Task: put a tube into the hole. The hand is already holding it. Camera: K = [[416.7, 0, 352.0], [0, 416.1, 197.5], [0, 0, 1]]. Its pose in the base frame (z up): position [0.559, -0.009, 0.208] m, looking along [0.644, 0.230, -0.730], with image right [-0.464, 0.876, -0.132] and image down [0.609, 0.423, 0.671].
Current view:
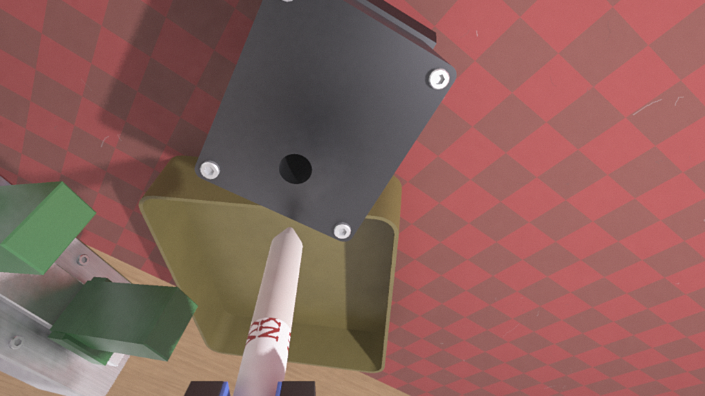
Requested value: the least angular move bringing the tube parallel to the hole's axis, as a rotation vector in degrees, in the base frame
[2, -1, 0]
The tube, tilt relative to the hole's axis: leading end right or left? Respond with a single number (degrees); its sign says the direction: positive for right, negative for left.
-1
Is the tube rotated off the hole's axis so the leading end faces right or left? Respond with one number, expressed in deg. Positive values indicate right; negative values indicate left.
-1
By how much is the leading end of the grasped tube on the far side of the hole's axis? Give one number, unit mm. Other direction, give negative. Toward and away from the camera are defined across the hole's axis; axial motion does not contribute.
24.6
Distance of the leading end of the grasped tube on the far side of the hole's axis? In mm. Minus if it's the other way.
24.6
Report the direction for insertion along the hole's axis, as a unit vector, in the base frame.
[0.29, 0.00, -0.96]
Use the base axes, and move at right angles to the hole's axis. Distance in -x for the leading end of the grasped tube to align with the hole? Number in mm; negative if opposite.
22.2
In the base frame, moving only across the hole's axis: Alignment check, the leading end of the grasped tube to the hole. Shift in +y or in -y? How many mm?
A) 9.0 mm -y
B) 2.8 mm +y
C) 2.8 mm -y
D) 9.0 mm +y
A
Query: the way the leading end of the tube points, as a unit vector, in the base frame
[0.26, -0.03, -0.96]
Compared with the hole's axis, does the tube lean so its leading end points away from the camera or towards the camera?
Towards
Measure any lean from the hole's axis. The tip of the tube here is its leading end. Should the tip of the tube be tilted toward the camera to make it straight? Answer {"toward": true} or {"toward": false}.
{"toward": false}
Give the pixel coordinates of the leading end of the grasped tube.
[289, 230]
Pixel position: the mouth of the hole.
[295, 169]
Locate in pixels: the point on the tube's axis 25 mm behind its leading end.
[281, 271]
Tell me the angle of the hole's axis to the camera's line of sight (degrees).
25
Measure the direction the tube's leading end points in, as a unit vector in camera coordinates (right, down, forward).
[-0.02, -0.50, 0.87]
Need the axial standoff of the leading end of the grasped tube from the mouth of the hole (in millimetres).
3.8
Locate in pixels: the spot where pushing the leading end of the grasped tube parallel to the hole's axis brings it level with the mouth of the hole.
[291, 225]
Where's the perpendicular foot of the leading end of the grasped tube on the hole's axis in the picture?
[294, 173]
